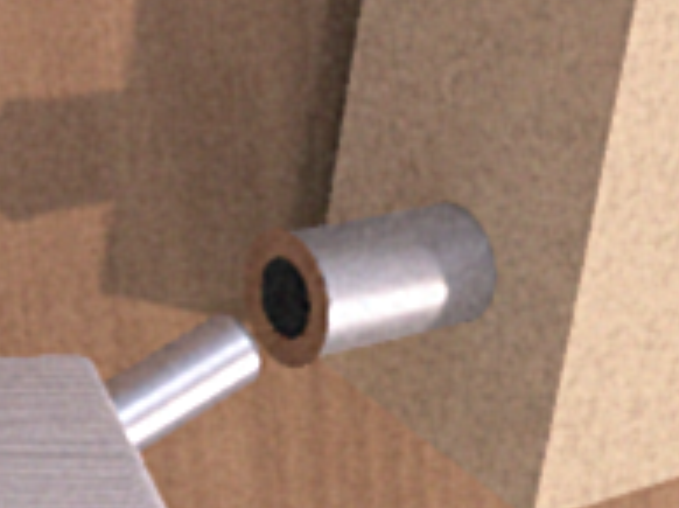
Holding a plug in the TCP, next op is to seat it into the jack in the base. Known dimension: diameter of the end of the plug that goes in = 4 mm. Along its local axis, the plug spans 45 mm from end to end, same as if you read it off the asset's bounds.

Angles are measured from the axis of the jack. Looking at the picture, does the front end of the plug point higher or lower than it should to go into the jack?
higher

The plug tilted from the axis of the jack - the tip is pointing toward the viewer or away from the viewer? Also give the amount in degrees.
Toward, 10°

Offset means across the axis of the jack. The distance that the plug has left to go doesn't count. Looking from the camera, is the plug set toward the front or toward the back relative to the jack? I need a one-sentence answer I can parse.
It is set toward the front.

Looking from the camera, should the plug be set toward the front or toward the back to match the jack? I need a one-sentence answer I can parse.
It should be set toward the back.

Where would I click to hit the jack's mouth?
[285, 298]

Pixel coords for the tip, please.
[243, 342]

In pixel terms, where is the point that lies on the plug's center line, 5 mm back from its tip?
[169, 387]

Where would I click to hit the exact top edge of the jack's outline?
[276, 256]

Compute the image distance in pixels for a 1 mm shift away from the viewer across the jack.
10.4

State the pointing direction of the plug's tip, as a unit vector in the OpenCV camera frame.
[0.81, -0.37, 0.46]

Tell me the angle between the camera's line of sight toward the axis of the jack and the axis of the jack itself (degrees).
53°

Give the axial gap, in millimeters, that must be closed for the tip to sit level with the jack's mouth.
6 mm

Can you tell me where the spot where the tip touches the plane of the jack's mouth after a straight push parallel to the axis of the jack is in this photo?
[330, 322]
